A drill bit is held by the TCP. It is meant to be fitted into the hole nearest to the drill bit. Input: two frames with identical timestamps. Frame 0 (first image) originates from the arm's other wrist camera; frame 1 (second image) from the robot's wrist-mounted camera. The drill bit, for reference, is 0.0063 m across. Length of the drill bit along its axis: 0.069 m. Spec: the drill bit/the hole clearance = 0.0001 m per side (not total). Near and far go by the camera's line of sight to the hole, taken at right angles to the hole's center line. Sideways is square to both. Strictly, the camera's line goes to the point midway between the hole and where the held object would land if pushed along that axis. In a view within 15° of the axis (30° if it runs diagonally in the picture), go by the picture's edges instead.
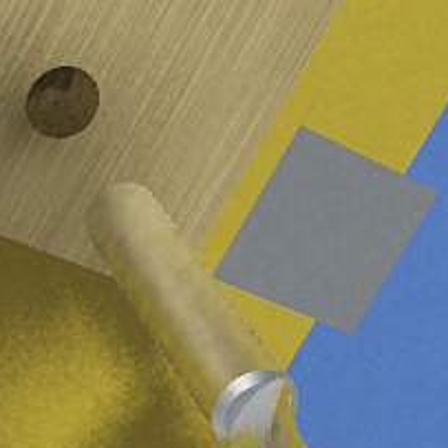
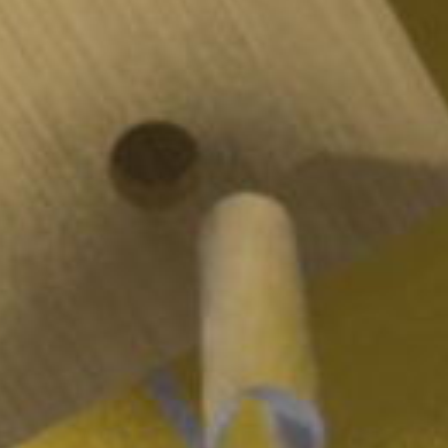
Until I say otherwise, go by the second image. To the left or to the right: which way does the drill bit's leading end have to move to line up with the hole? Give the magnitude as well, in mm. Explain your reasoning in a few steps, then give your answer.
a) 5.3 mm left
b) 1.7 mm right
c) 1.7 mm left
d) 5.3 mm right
Leading end at (246, 235), hole at (155, 165)
Gap along the axis ≈ 10.3 mm
Pushed straight in, it lands at (237, 191)
Its miss has a component of 77.8 px to the right
Scale that way ≈ 14.57 px/mm
Offset = 77.8 / 14.57 = 5.3 mm
=> a

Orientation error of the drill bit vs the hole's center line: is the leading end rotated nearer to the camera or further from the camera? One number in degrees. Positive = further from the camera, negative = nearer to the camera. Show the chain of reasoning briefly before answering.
Leading end at (246, 235)
20 mm back along its center line: (257, 360)
If it were straight, that would be at (266, 340)
The difference has a component of 19.1 px further from the camera
At about 16.62 px/mm, that's 19.1 / 16.62 = 1.1 mm
Its tail end leans asin(1.1 / 20) = 3° that way, so its leading end points nearer to the camera
=> -3

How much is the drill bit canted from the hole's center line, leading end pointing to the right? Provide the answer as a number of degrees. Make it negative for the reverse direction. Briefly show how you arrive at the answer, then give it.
Leading end at (246, 235)
20 mm back along its center line: (257, 360)
If it were straight, that would be at (266, 340)
The difference has a component of 10.9 px to the left
At about 17.71 px/mm, that's 10.9 / 17.71 = 0.6 mm
Its tail end leans asin(0.6 / 20) = 2° that way, so its leading end points to the right
=> 2

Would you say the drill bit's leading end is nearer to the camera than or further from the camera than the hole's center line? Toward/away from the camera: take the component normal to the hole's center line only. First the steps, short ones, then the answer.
The second image: leading end at (246, 235), hole at (155, 165)
The first image: leading end at (119, 214), hole at (62, 102)
Let g be the gap along the axis, d the offset away from the second image's camera, and s the offset to the right in the second image
s ≈ 5.3 mm
In the second image it looks 4.9 mm out along the axis: 0.27 g + 0.96 d - 0.06 s = 4.9
In the first image it looks 9.6 mm out along the axis: 0.49 g - 0.03 d + 0.87 s = 9.6
Solving: g = 10.3 mm, d = 2.5 mm
=> further
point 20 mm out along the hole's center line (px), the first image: (153, 201)
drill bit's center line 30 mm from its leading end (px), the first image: (253, 407)
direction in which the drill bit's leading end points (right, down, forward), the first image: [-0.41, -0.48, 0.78]
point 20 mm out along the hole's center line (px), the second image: (162, 254)
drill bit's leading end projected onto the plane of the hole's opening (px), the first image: (75, 164)

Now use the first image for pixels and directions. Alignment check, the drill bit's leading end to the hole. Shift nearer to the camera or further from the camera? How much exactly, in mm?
nearer, 5.3 mm

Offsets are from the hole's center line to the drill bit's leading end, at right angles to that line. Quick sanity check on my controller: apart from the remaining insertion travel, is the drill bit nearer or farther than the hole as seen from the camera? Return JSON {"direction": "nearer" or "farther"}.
{"direction": "farther"}
